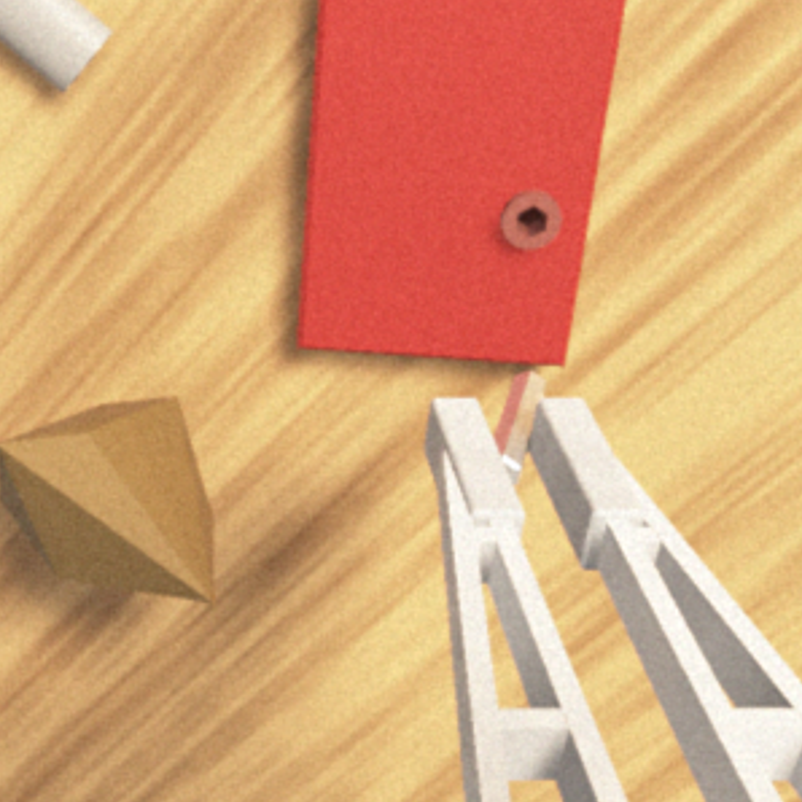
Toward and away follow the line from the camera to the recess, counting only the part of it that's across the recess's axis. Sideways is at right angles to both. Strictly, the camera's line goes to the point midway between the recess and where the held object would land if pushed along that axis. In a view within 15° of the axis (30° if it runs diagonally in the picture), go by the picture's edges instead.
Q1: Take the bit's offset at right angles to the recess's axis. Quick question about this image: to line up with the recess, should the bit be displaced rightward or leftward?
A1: It should be displaced rightward.
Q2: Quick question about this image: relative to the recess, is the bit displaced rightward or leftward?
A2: It's displaced leftward.
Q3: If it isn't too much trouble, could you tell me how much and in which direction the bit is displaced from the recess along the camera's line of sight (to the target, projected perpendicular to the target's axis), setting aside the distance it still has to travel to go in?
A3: 14 mm away from the camera
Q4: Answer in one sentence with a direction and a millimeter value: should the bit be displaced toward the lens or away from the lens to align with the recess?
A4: It should be displaced 14 mm toward the lens.
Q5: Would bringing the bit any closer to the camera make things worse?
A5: No
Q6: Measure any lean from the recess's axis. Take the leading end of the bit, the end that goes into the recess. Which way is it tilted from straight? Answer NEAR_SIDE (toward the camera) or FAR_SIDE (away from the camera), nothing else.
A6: FAR_SIDE
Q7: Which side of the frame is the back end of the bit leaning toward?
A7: Left
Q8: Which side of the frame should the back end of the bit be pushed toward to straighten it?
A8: Right
